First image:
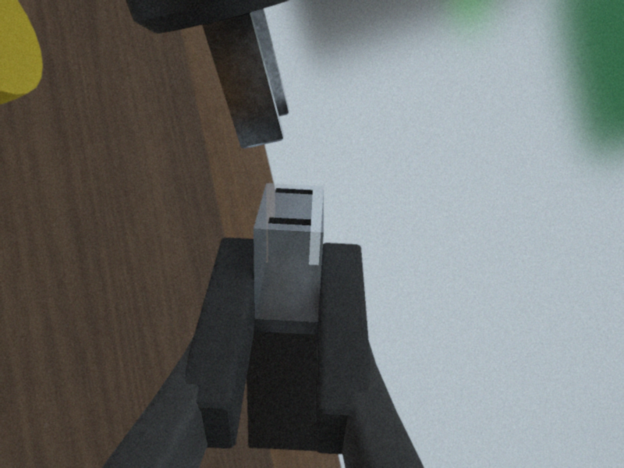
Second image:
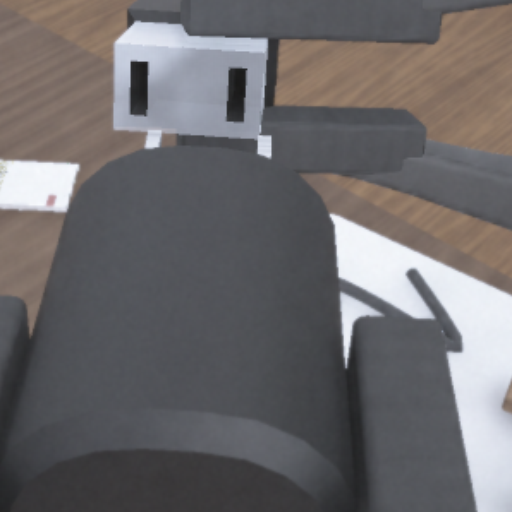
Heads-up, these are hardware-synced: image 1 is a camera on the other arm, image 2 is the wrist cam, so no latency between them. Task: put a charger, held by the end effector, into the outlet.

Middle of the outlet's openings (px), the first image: x=292, y=205
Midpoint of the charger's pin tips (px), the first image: x=267, y=129
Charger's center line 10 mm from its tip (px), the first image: x=249, y=64
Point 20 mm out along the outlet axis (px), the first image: x=295, y=91
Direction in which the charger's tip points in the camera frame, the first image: [0.22, 0.84, 0.50]
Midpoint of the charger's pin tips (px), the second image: x=209, y=154
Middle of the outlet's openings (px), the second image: x=187, y=91
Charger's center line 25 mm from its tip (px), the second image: x=196, y=286
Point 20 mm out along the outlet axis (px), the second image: x=169, y=130
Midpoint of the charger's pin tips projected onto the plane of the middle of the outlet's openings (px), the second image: x=218, y=124
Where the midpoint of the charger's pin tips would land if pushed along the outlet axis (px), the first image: x=267, y=214
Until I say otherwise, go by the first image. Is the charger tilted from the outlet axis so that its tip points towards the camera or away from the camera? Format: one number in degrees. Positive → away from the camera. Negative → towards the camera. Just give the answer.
1.2
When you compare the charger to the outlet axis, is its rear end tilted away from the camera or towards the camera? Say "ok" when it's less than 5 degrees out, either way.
ok
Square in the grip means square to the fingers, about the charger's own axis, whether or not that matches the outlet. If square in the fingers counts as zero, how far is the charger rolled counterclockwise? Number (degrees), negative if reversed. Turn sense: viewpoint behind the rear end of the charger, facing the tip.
0.0
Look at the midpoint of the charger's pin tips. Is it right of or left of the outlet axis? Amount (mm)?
4 mm left
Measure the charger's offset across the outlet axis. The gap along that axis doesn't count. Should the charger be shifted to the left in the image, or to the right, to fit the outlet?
It should be shifted to the right.
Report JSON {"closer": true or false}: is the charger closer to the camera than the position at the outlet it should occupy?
{"closer": true}
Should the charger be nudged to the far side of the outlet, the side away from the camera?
Yes
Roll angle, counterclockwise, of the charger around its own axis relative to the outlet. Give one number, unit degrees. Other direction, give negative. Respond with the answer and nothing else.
0.0
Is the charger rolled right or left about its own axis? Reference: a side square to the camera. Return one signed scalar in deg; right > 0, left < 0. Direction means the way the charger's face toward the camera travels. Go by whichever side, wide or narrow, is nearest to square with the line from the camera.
-10.5
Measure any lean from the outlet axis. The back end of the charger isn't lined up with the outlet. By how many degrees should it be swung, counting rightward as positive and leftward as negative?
+15.6°
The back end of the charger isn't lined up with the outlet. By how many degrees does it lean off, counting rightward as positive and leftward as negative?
-15.6°
